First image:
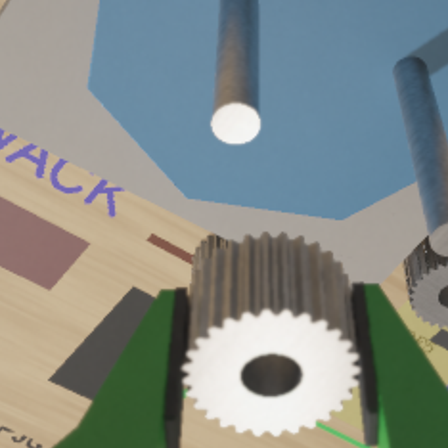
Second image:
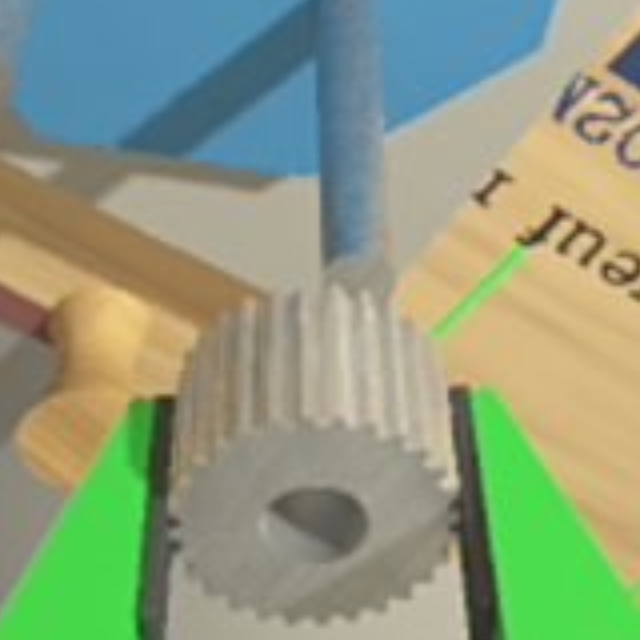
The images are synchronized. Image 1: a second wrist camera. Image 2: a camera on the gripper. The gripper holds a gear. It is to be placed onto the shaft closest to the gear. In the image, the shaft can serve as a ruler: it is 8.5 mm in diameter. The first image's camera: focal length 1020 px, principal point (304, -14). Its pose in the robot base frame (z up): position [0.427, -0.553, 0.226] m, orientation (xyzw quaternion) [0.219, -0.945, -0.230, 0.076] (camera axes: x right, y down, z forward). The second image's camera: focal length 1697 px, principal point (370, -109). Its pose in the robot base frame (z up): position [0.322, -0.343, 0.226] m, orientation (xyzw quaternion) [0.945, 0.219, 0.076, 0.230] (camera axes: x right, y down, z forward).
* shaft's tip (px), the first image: (235, 124)
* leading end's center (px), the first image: (270, 293)
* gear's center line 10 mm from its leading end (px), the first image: (270, 343)
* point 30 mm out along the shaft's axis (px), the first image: (232, 241)
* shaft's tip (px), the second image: (359, 282)
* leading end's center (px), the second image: (312, 389)
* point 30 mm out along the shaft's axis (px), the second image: (370, 491)
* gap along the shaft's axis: 28.7 mm
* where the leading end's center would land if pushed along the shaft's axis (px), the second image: (308, 196)
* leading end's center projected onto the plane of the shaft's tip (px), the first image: (267, 178)

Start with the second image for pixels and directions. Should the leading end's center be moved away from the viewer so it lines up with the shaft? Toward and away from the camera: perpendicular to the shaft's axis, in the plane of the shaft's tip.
yes

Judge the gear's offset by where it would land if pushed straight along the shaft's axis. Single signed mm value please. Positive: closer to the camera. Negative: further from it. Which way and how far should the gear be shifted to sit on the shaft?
-12.3

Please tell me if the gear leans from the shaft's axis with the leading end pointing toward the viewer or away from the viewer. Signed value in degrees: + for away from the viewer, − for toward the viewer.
0

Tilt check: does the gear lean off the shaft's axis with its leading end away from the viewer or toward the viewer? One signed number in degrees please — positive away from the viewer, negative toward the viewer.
0

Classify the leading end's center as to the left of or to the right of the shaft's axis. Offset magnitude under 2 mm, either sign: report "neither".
left

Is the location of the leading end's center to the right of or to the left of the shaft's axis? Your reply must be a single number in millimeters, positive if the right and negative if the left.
-5.2

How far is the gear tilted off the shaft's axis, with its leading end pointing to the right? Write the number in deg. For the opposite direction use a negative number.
0
